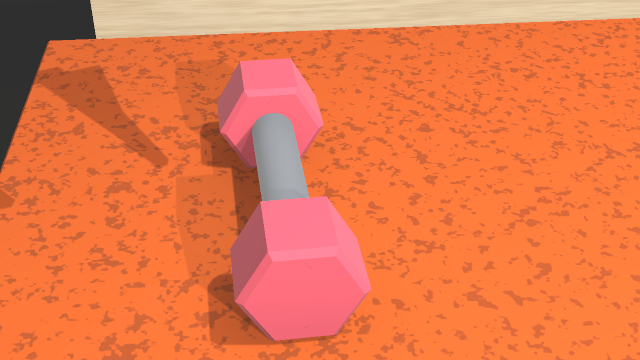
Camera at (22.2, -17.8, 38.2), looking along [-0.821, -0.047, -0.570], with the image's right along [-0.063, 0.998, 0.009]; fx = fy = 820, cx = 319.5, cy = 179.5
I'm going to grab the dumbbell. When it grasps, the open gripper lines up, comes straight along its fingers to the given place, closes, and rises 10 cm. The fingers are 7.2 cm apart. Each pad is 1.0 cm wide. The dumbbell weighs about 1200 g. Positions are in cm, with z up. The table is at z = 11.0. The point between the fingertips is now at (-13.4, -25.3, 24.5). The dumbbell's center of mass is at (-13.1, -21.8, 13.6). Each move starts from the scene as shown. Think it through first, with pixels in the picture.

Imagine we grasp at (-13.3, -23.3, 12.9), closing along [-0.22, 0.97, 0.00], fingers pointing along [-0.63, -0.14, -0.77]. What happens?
Open fingertips: (186, 194) and (321, 183)
Their height above the table: 1.9 cm
Way in: clear.
The fingers overlap it by 2.9 cm from their tips.
Width at the pads: 2.3 cm
Once gripped, the pads press on it head-on.
Weight: about 1200 g
Center of mass: (282, 180)
The pads can hold that.
Answer: It's held firmly, and lifts cleanly.

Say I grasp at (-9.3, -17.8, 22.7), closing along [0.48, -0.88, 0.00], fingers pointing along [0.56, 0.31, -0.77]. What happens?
Open fingertips: (286, 73) and (437, 42)
Their height above the table: 11.7 cm
Way in: clear.
Between the pads: nothing. They close 11.3 cm to the side of it.
Answer: The fingers miss it, and close on air.
